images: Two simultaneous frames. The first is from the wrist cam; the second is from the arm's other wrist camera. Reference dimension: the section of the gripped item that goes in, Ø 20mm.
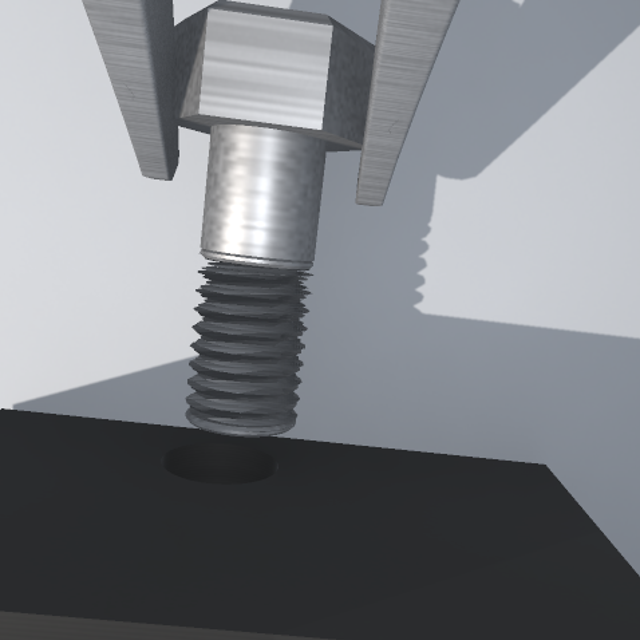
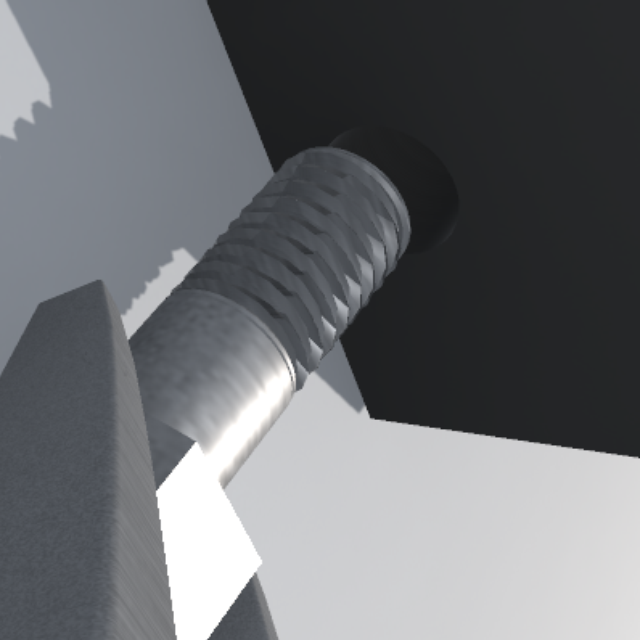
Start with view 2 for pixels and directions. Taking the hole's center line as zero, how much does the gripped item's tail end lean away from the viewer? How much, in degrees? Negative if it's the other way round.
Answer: 1

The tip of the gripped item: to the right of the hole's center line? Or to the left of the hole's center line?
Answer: Left
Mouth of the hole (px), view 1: (220, 462)
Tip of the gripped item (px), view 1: (241, 421)
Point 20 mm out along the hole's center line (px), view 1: (231, 351)
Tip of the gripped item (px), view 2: (345, 208)
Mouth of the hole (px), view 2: (387, 192)
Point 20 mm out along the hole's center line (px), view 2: (314, 286)
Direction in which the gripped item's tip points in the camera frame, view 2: [0.57, -0.70, 0.42]
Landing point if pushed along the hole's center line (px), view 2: (371, 176)
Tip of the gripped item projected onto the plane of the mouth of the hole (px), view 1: (237, 460)

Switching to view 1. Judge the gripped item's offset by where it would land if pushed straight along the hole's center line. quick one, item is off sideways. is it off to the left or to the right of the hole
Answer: to the right

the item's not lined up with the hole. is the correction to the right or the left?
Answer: to the left
